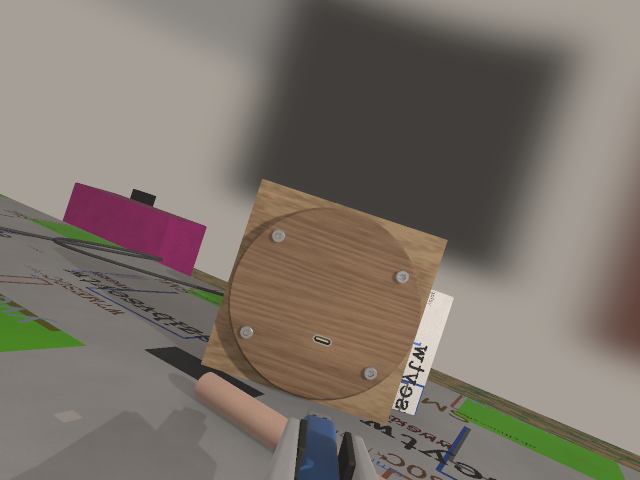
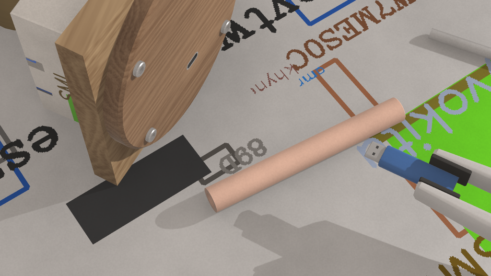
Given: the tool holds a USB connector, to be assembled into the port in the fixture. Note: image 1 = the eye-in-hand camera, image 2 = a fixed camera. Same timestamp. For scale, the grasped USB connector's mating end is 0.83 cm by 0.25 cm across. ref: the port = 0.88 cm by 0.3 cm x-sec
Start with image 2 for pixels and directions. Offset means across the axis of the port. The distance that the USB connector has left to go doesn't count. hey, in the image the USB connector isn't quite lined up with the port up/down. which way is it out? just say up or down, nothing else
down

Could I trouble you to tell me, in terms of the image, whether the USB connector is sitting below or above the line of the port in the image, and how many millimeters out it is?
Below, 2.7 mm

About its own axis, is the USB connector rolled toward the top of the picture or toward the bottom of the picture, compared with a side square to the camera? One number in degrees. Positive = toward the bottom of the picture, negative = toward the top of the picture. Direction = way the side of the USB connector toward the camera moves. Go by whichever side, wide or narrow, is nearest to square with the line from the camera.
-27

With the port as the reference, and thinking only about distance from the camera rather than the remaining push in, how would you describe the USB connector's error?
Further from the camera than the target

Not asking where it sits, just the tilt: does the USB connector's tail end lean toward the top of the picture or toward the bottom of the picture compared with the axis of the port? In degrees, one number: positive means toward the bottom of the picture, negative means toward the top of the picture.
0

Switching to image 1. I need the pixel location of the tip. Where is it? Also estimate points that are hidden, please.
(318, 416)

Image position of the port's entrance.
(322, 340)

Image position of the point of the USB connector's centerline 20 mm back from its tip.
(318, 443)

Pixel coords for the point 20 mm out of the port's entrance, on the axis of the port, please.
(322, 349)

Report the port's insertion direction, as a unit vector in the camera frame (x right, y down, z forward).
[0.00, 0.00, 1.00]

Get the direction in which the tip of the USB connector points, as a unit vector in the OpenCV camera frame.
[0.00, 0.00, 1.00]

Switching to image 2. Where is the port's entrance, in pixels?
(192, 60)

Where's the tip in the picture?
(368, 148)

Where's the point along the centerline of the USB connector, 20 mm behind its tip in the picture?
(410, 168)

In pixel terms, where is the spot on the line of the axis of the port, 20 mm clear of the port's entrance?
(230, 78)

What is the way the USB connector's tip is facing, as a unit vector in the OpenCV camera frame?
[-0.88, -0.42, 0.24]

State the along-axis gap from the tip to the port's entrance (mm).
88.4

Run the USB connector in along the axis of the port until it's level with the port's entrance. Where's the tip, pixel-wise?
(193, 67)

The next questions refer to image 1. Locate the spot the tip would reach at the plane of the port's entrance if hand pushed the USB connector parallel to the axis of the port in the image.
(319, 352)
